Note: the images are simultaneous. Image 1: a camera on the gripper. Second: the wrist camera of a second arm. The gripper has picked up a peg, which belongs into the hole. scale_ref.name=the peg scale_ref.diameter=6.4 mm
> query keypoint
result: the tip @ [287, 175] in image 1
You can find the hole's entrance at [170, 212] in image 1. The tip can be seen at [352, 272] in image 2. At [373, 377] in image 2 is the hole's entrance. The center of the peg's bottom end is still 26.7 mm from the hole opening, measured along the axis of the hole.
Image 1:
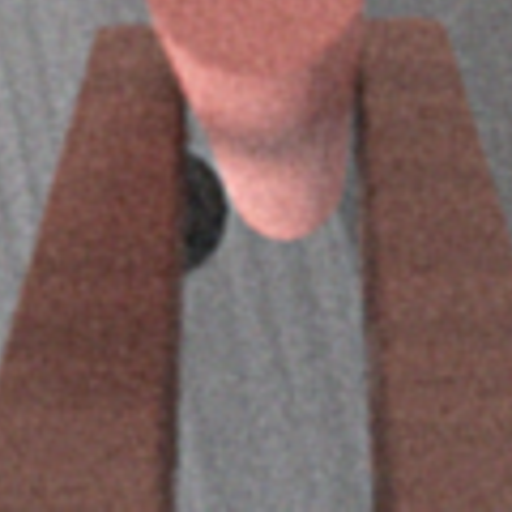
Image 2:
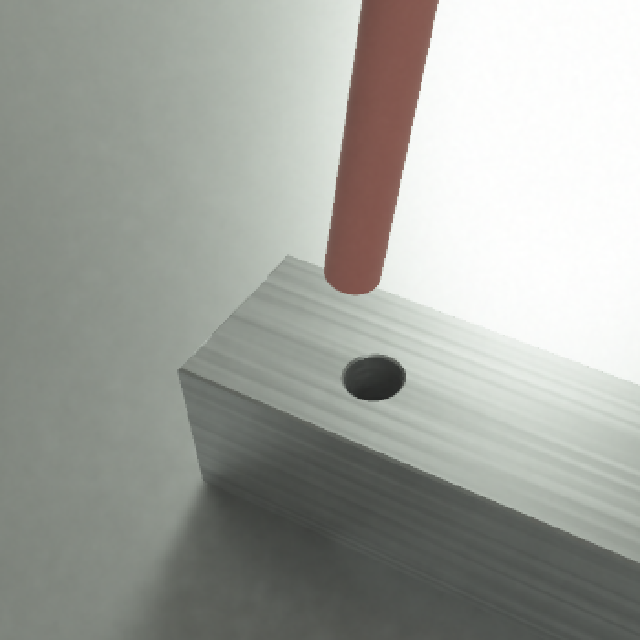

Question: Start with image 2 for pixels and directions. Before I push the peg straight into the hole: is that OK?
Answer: No. Tilt the peg's back end 9° left and 8° to the far side, pivoting on its tip. Move the peg 1.9 mm right and 9.2 mm to the far side. Then slide it straight in.
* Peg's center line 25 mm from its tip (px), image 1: [280, 125]
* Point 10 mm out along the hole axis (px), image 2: [371, 323]
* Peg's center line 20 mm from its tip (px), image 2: [376, 134]
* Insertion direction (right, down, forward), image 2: [0.00, 0.68, 0.73]
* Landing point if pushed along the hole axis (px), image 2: [361, 430]
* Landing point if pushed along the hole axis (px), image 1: [284, 125]
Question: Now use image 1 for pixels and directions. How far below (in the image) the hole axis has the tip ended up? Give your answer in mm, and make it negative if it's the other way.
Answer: -5.4
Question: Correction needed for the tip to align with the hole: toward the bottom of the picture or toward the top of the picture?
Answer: Down
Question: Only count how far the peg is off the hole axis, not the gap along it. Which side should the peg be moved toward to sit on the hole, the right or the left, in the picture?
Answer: left
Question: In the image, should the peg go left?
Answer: Yes
